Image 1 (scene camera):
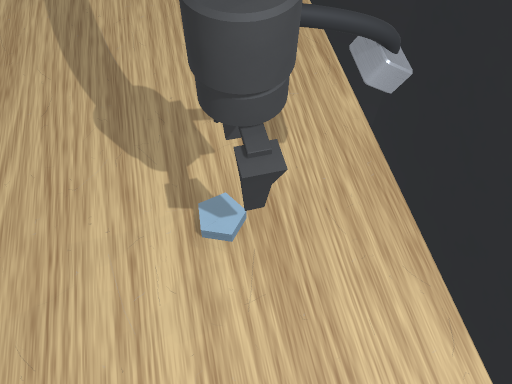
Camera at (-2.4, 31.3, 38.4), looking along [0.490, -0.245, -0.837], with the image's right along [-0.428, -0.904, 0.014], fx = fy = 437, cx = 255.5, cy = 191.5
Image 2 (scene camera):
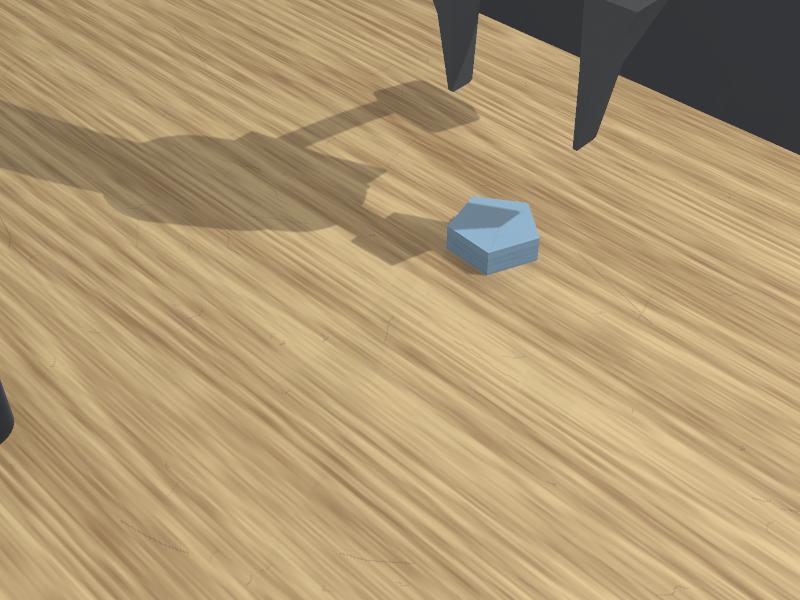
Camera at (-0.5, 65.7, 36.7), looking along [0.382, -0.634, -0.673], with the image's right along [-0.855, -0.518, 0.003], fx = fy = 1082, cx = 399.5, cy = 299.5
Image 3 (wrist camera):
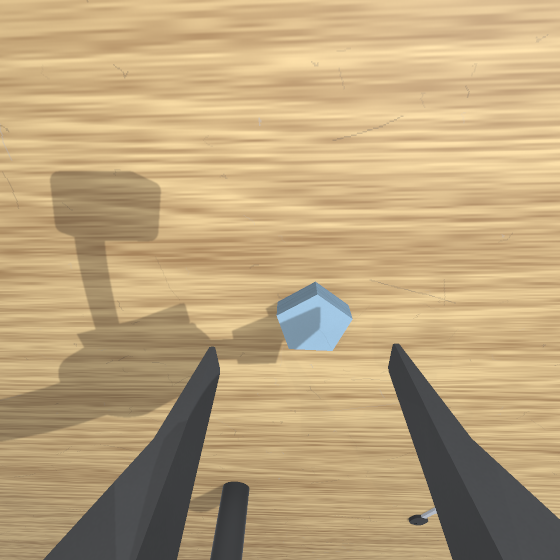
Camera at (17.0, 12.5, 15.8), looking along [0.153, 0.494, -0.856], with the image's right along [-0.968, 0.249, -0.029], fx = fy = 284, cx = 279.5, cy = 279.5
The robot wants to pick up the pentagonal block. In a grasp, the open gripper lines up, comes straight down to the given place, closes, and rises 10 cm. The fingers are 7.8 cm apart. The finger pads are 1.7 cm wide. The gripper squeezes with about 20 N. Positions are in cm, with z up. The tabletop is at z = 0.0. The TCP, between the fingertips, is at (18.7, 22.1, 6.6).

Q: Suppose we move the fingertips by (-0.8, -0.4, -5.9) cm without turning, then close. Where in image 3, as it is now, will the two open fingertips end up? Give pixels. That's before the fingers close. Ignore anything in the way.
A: (247, 281) and (373, 277)

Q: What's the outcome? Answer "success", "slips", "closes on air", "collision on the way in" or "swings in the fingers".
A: slips
